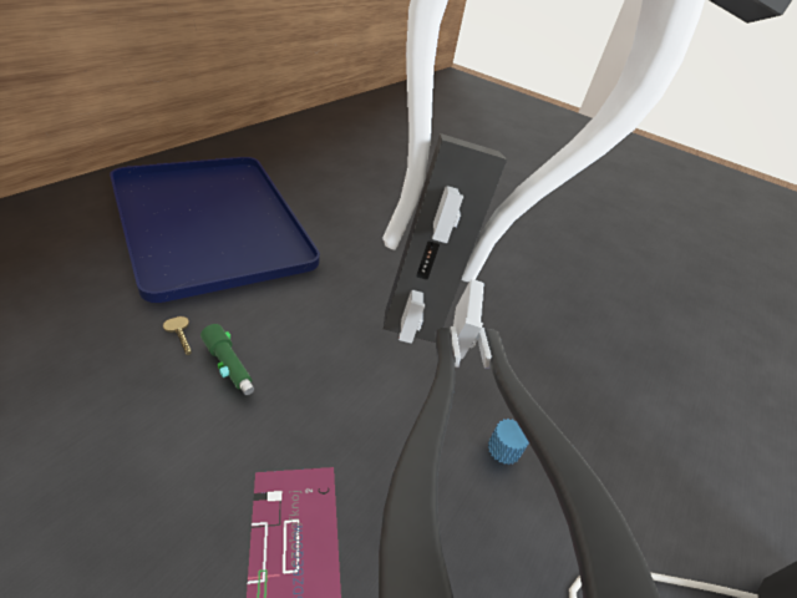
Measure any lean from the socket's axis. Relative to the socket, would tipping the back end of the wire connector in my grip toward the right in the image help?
Yes
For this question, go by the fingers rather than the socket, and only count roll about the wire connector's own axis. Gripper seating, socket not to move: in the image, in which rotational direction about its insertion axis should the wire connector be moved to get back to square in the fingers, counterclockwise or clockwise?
Counterclockwise
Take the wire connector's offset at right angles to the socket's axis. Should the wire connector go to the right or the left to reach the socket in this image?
The left
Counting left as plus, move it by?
12.6 mm
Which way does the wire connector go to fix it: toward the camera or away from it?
Toward the camera, 6.0 mm.
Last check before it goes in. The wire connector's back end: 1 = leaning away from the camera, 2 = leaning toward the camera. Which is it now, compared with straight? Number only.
1
